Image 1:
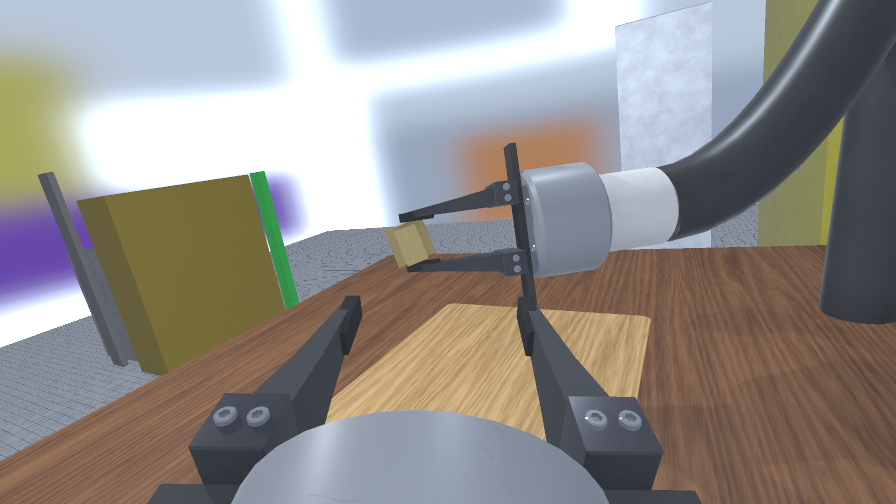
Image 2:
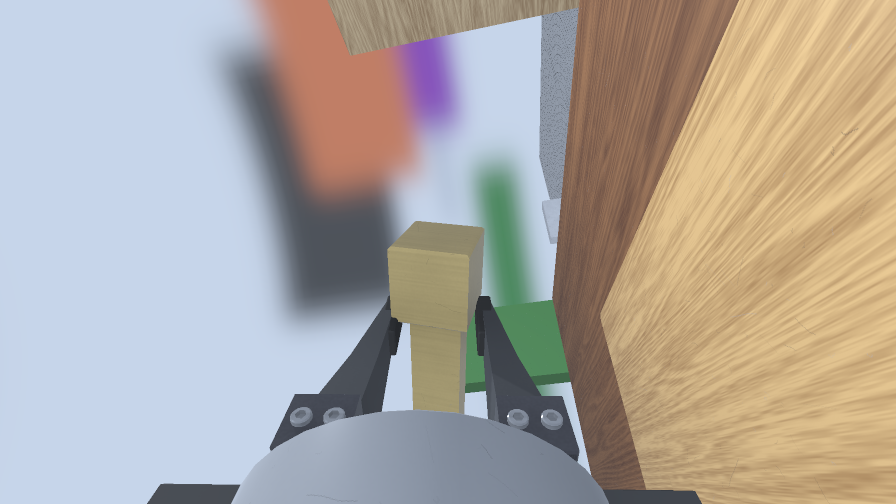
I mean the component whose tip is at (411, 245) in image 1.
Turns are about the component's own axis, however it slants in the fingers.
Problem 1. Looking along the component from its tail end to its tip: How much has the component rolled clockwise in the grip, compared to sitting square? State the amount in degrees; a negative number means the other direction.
14
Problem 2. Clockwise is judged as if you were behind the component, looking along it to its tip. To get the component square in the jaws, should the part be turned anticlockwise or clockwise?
anticlockwise
